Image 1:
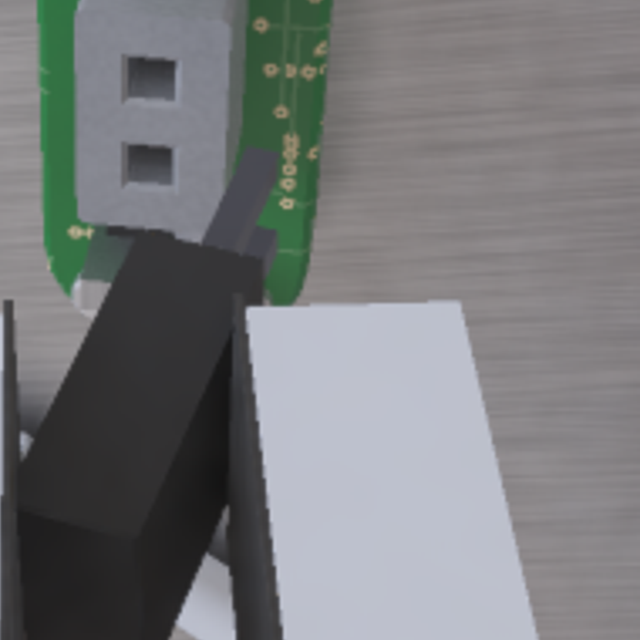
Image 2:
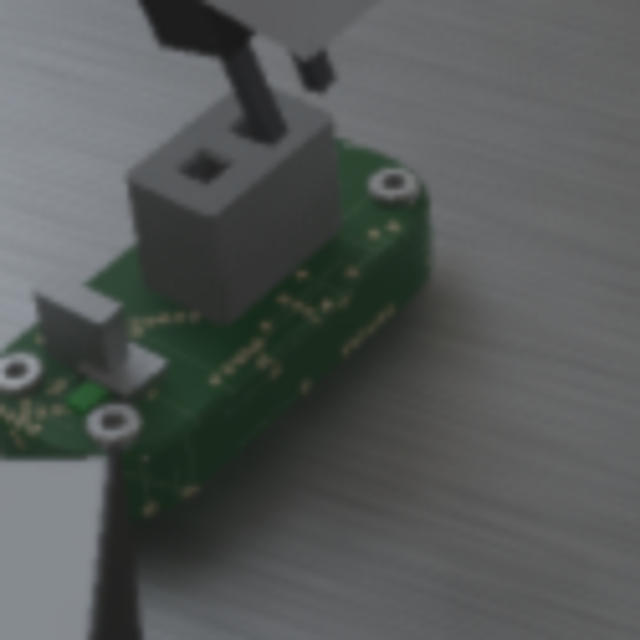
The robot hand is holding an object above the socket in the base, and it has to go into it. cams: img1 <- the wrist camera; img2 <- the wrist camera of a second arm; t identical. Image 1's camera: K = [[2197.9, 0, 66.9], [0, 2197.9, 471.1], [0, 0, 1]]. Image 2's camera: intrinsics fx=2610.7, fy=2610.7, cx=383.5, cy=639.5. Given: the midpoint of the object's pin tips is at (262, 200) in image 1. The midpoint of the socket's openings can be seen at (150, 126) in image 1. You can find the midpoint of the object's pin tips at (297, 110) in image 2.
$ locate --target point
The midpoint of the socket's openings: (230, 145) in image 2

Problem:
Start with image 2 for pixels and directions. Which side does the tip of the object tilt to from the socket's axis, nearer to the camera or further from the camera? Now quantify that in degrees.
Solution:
2 degrees nearer

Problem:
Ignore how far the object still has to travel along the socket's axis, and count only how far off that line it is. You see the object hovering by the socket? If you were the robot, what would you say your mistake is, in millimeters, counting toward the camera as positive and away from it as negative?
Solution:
+7 mm

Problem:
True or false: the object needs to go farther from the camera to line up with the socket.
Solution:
True

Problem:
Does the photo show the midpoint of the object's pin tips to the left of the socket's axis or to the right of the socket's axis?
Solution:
right

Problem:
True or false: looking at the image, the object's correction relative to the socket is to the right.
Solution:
False

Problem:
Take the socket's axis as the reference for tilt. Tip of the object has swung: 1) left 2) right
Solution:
2

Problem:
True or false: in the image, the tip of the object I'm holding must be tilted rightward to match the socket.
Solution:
False
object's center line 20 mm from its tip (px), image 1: (172, 394)
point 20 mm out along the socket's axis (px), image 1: (111, 285)
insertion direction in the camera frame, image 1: [0.17, -0.68, 0.72]
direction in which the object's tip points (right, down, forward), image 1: [0.36, -0.74, 0.56]
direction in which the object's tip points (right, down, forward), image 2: [0.31, 0.64, 0.70]
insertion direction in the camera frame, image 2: [0.06, 0.67, 0.74]
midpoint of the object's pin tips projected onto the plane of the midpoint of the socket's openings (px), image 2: (303, 178)
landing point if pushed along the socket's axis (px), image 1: (273, 137)

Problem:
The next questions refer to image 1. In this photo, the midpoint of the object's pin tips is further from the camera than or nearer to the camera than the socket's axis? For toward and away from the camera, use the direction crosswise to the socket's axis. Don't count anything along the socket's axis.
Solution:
nearer

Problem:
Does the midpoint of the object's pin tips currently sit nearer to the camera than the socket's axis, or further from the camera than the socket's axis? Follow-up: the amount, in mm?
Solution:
1 mm nearer
